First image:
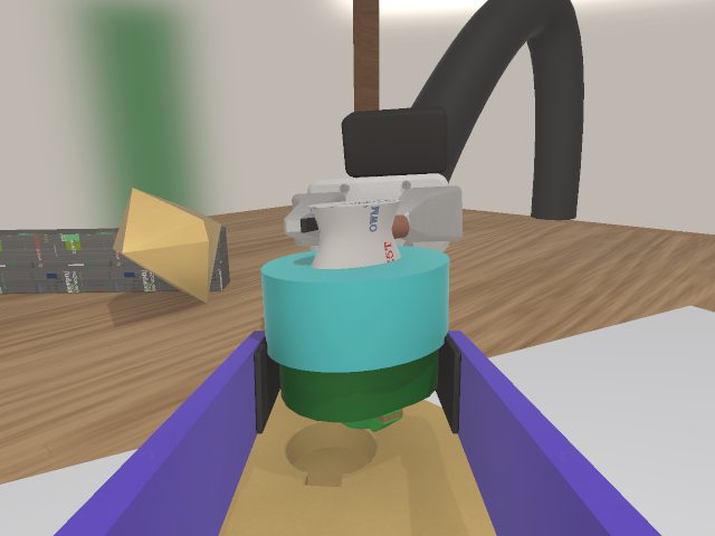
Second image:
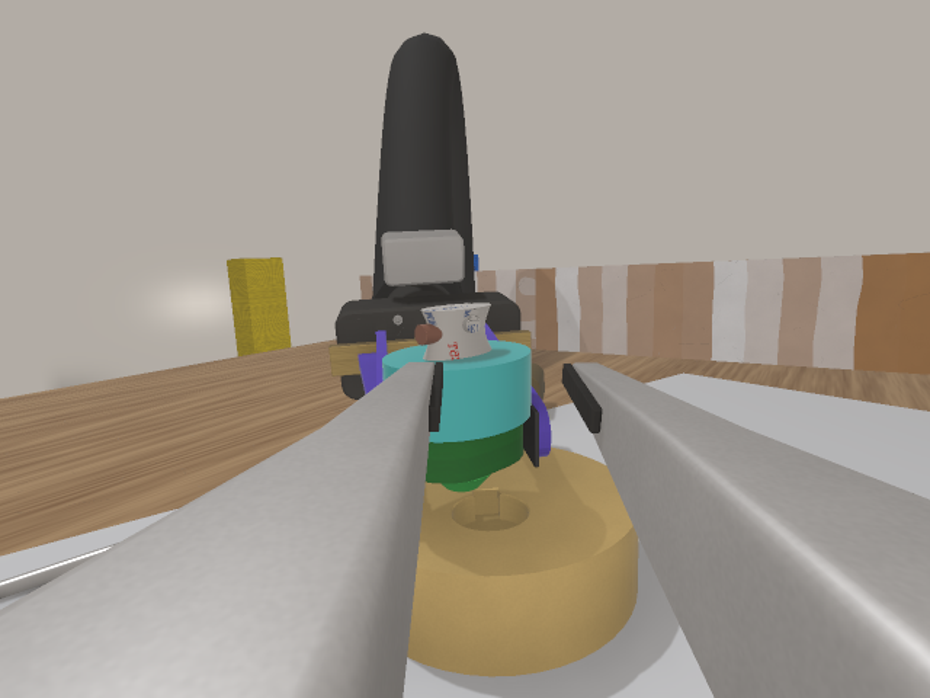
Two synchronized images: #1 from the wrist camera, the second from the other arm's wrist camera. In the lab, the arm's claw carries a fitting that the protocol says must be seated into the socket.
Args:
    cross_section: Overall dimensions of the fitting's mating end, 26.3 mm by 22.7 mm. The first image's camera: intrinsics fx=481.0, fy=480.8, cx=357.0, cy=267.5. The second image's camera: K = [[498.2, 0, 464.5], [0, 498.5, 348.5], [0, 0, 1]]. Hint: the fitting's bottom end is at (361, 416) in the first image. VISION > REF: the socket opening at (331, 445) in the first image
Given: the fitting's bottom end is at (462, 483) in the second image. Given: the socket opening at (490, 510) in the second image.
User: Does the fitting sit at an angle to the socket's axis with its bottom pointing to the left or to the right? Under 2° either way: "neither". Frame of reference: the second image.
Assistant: neither

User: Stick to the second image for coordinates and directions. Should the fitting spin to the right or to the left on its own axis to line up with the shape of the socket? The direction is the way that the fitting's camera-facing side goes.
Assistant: left

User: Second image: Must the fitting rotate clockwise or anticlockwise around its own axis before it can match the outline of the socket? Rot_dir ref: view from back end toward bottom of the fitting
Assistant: clockwise

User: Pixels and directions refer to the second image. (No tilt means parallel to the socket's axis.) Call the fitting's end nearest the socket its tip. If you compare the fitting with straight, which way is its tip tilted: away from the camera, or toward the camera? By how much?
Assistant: Away from the camera, 2.1 degrees
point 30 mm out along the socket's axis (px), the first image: (328, 348)
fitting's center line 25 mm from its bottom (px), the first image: (359, 331)
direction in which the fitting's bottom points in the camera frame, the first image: [0.02, 0.98, 0.22]
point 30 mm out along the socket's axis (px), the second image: (486, 424)
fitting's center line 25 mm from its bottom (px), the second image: (460, 411)
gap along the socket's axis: 10.1 mm
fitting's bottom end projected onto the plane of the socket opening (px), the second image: (463, 511)
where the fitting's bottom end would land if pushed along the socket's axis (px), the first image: (362, 448)

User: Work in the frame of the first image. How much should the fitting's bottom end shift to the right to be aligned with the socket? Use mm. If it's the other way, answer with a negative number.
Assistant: -8.7

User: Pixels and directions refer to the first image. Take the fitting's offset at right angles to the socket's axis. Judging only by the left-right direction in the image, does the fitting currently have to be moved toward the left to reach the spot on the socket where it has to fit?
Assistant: Yes
